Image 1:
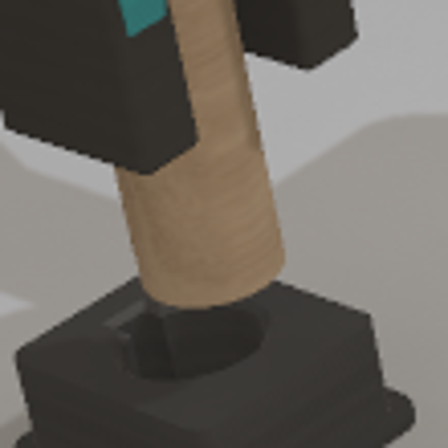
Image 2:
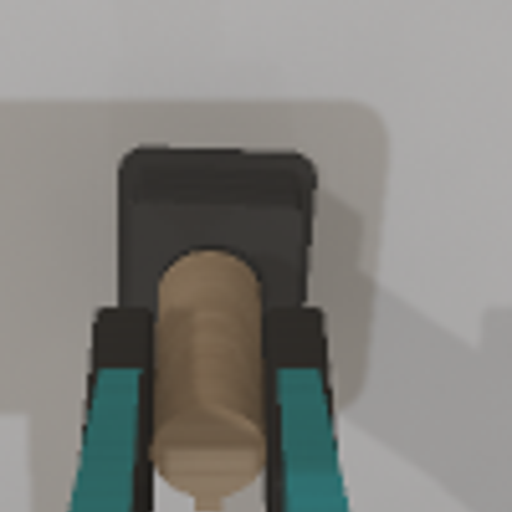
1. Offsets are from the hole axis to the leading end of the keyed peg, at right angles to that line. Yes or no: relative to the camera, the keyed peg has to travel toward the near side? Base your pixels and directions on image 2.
No
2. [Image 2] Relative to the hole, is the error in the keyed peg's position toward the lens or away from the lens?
Toward the lens
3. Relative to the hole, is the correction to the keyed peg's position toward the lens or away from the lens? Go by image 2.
Away from the lens
